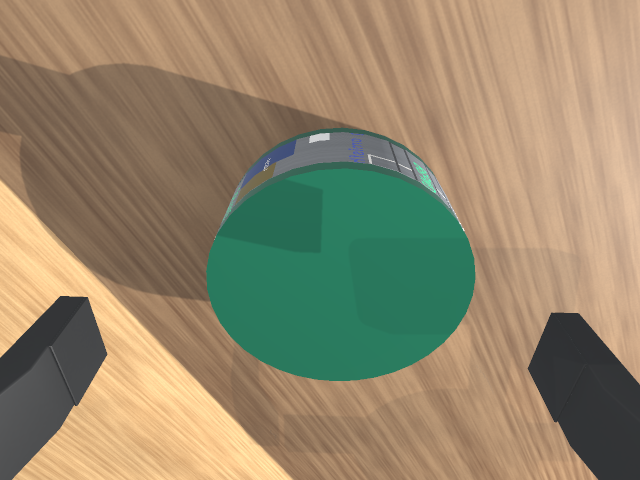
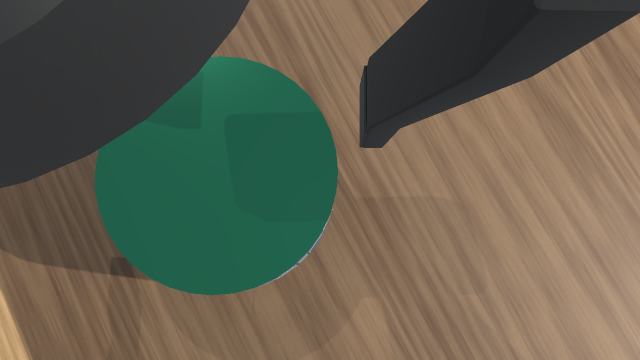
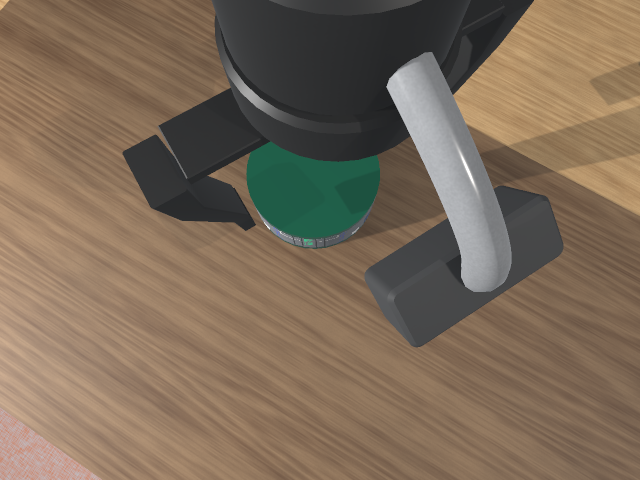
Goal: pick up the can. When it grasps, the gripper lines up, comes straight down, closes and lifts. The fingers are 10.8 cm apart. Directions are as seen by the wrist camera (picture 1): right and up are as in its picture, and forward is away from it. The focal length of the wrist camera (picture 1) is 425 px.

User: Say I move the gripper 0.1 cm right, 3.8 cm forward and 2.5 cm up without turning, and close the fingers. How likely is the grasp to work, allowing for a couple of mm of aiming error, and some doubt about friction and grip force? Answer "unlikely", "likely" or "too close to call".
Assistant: likely
